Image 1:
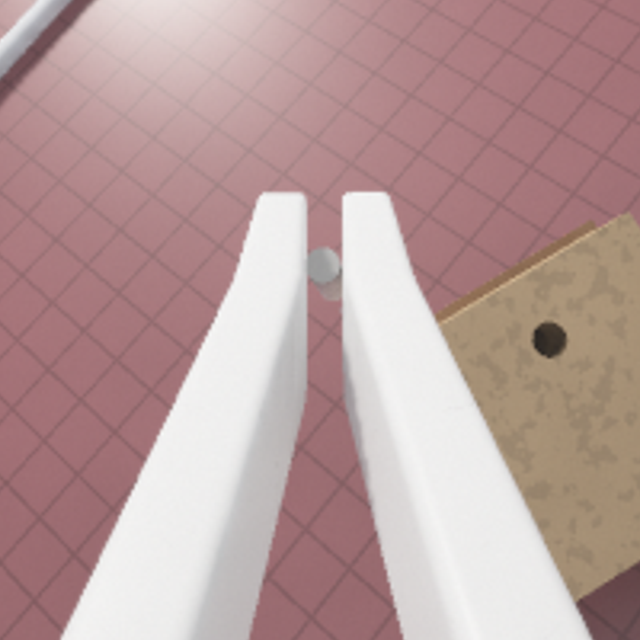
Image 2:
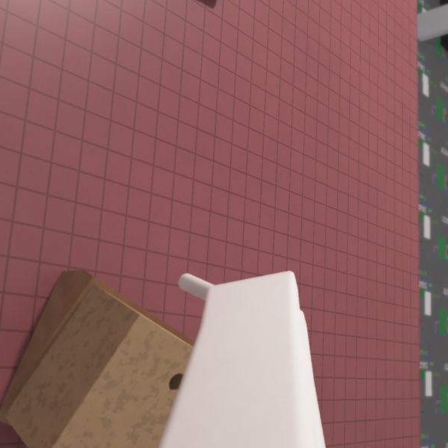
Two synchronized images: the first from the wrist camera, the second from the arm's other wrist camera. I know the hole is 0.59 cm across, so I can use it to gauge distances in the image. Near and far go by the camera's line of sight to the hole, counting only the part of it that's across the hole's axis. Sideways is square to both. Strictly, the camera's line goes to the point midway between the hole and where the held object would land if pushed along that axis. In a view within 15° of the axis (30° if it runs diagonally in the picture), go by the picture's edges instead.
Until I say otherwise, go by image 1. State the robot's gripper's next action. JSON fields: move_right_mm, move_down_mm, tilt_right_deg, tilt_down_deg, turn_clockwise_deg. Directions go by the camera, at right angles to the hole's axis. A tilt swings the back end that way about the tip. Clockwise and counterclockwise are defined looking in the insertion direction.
{"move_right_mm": 36.3, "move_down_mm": 8.1, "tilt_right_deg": 3, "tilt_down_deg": 0, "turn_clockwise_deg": 0}
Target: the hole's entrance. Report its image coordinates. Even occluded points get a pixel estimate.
x=549, y=339
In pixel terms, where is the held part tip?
x=333, y=286
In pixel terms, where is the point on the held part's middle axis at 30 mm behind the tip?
x=325, y=269
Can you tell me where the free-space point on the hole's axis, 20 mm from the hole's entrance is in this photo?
x=575, y=336
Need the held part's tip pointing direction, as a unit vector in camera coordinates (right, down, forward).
[0.07, 0.22, 0.97]
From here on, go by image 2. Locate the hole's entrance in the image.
x=177, y=382
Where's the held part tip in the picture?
x=185, y=281
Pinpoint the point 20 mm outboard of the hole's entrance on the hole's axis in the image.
x=215, y=411
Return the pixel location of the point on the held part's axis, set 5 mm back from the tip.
x=195, y=286
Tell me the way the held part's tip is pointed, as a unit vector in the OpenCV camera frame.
[-0.60, -0.18, 0.78]
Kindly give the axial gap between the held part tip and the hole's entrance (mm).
11.3 mm
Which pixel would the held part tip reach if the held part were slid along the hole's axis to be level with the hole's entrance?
x=164, y=270
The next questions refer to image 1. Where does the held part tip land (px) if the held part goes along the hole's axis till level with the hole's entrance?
x=332, y=291
